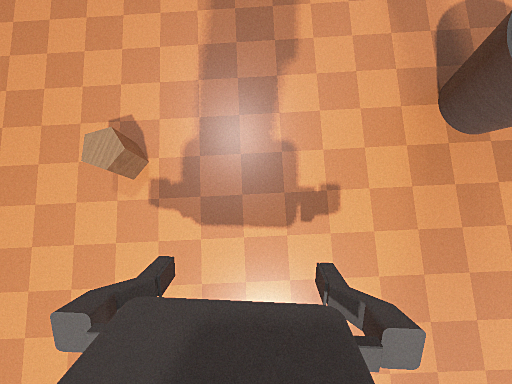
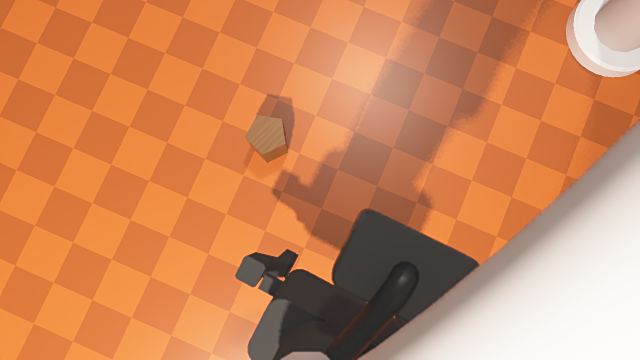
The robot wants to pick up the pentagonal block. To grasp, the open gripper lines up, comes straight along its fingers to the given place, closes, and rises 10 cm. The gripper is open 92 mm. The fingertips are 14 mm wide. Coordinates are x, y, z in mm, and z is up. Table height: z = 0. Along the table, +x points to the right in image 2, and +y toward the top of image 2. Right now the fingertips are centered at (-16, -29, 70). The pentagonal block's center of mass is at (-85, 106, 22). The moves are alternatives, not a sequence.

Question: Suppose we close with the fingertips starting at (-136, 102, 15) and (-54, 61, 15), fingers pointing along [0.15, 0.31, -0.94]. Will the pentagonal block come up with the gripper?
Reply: No

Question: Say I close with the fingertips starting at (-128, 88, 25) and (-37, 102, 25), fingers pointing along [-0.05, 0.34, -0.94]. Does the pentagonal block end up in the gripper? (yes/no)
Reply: yes

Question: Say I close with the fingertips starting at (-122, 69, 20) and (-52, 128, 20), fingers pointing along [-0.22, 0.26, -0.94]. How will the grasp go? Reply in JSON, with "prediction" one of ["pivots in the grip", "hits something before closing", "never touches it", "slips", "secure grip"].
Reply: {"prediction": "secure grip"}

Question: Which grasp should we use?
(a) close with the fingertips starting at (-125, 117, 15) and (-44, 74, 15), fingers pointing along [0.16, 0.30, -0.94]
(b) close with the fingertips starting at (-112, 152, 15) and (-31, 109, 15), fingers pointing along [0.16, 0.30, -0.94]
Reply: (a)

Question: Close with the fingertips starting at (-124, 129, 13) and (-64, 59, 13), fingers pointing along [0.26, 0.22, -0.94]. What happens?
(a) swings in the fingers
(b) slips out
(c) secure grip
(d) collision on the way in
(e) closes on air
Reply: c

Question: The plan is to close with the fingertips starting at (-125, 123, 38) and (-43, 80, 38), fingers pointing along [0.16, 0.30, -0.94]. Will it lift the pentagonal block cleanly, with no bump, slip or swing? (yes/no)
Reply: yes
